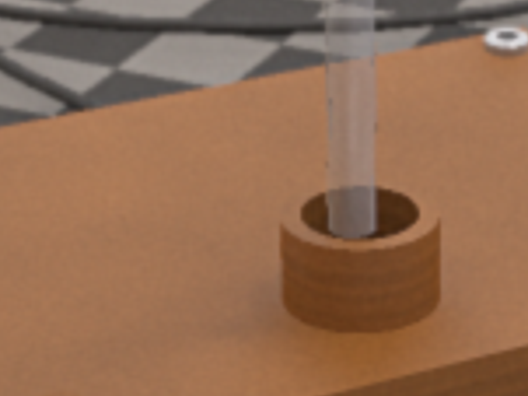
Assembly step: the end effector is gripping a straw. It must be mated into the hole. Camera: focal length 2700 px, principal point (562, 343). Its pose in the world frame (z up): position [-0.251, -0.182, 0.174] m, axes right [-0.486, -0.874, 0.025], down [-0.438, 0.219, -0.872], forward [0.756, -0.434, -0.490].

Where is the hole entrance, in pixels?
(360, 212)
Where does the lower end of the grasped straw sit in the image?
(352, 227)
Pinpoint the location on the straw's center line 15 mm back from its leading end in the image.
(350, 98)
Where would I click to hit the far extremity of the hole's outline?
(359, 186)
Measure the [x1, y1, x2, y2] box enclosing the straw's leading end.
[328, 216, 376, 238]
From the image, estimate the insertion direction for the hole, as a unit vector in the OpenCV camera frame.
[-0.02, 0.87, 0.49]
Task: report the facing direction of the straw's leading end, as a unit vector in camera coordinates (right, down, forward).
[-0.03, 0.87, 0.49]
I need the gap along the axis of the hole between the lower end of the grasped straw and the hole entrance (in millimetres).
0.2
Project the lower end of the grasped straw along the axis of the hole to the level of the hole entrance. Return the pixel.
(352, 228)
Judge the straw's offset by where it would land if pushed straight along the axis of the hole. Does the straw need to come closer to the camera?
No.
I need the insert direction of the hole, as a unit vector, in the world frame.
[0.00, 0.00, -1.00]
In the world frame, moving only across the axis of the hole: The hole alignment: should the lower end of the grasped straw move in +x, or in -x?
+x
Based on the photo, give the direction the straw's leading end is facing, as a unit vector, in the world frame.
[0.01, 0.00, -1.00]
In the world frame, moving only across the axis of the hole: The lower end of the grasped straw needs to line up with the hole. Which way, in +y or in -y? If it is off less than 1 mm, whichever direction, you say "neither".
-y
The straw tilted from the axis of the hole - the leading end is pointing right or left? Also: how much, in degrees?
0 degrees
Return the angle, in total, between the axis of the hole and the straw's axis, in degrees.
0
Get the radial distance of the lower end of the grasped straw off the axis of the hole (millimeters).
3.8
